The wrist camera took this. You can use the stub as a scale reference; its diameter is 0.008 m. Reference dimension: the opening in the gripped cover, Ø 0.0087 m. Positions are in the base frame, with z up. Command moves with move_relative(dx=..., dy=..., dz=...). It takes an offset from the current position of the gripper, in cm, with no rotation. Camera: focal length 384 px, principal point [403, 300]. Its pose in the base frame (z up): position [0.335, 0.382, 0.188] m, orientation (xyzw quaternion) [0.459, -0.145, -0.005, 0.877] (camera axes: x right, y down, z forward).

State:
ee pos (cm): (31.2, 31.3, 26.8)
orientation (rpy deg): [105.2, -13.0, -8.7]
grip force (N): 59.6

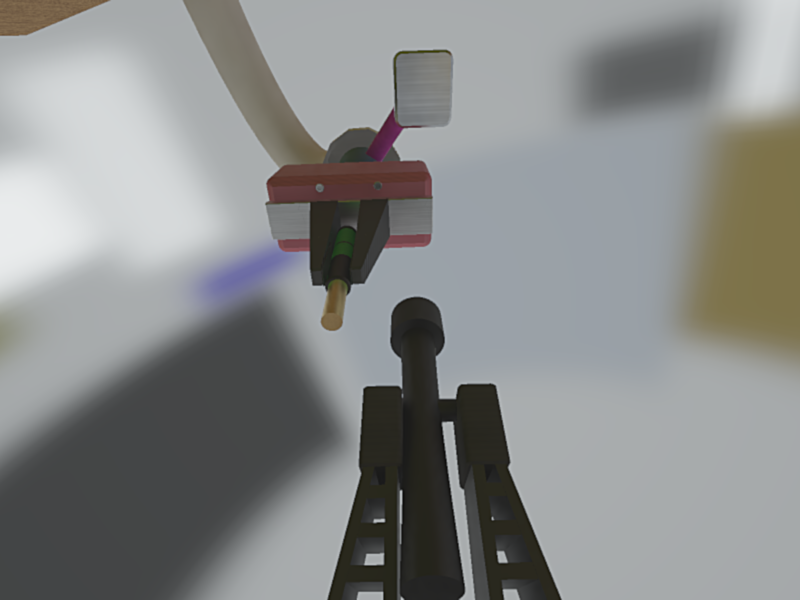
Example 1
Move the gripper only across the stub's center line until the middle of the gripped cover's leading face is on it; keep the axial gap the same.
move_relative(dx=-3.0, dy=0.6, dz=-0.6)
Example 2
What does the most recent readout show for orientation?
[105.2, -13.0, -8.7]
